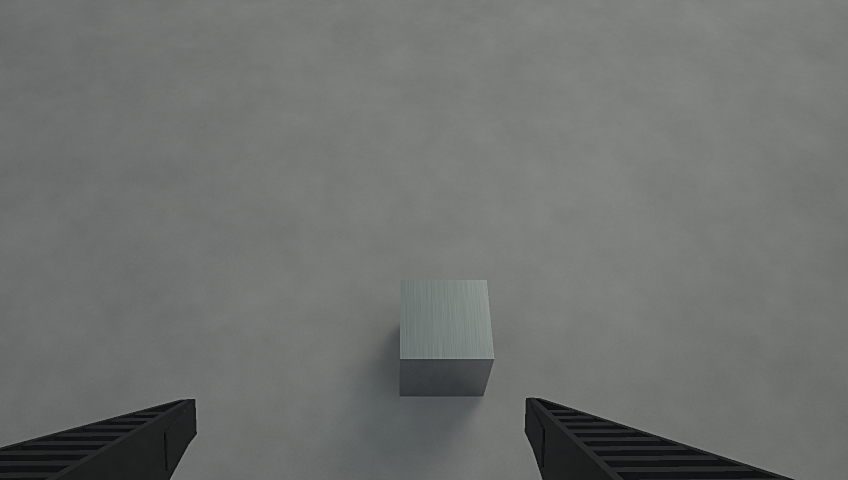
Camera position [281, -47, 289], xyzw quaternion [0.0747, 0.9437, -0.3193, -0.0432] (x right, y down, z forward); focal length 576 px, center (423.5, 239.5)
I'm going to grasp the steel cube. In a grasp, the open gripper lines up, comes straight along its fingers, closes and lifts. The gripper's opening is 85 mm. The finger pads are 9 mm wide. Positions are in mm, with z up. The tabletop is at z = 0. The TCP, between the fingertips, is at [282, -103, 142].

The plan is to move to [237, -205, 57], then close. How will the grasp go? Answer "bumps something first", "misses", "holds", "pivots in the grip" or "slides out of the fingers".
misses

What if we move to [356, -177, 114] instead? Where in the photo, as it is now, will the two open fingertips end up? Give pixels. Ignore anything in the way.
[17, 276] and [260, 277]

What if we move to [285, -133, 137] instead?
[199, 326] and [488, 326]

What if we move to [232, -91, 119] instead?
[398, 461] and [688, 458]

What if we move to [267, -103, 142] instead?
[257, 407] and [580, 406]

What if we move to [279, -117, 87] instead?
[253, 435] and [496, 433]

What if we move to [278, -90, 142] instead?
[212, 467] and [557, 464]

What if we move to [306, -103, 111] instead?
[140, 468] and [429, 465]

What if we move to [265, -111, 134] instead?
[269, 390] and [570, 389]
